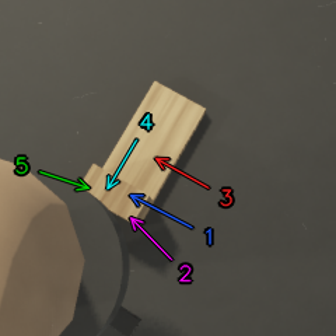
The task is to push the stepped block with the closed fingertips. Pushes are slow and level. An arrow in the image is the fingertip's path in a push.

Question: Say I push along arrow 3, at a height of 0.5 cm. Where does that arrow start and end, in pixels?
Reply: From (208, 187) to (156, 158)

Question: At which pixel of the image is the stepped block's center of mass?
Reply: (134, 170)

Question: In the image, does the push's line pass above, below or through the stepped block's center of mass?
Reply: Above it

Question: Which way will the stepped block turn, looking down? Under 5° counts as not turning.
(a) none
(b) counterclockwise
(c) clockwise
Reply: b
